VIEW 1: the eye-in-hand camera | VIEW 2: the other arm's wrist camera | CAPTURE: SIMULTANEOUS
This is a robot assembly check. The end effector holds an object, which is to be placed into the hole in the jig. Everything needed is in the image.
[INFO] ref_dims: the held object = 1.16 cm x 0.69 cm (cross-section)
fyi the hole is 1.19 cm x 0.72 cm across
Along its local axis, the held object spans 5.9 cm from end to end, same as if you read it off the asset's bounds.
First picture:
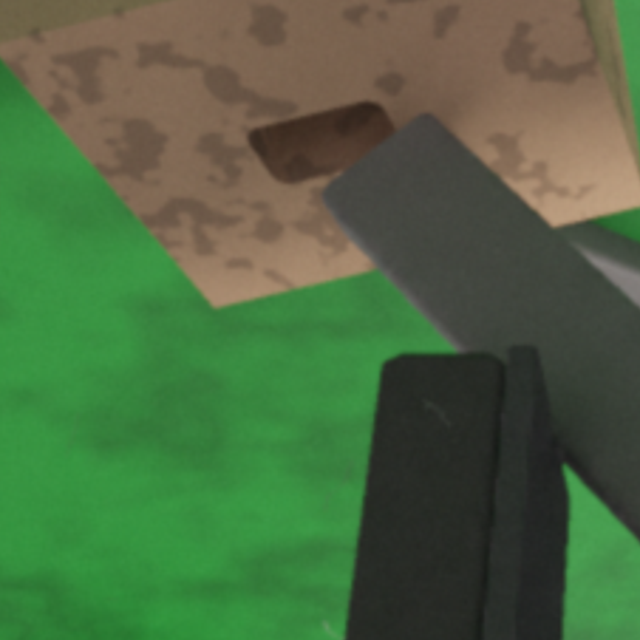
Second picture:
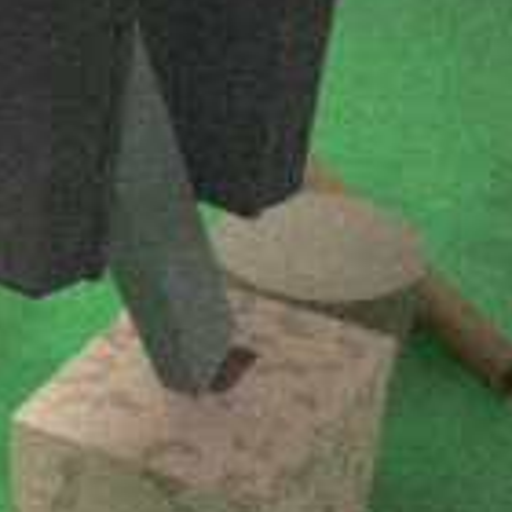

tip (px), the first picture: [389, 176]
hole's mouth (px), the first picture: [327, 143]
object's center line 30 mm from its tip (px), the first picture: [609, 393]
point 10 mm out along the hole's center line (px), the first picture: [329, 236]
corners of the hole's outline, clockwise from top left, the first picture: [240, 131], [378, 97], [410, 155], [279, 187]
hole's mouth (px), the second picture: [218, 366]
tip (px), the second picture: [198, 353]
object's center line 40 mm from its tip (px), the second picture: [126, 168]
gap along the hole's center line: 4.4 mm
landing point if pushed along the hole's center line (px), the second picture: [195, 382]
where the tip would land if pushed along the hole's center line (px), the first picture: [387, 136]
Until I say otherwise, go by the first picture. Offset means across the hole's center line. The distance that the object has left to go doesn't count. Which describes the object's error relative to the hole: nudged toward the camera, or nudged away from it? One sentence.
It's nudged toward the camera.
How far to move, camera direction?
1.0 mm away from the camera.
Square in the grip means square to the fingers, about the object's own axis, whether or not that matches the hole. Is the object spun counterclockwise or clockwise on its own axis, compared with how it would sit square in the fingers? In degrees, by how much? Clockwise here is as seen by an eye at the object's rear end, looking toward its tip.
counterclockwise, 12°
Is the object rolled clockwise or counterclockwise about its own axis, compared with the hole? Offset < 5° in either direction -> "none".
none
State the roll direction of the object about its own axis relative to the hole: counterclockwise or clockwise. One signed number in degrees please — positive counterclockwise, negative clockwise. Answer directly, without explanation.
0
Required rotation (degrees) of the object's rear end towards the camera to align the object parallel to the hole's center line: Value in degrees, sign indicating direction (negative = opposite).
-11
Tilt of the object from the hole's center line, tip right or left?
left
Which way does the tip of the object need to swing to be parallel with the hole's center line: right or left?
right
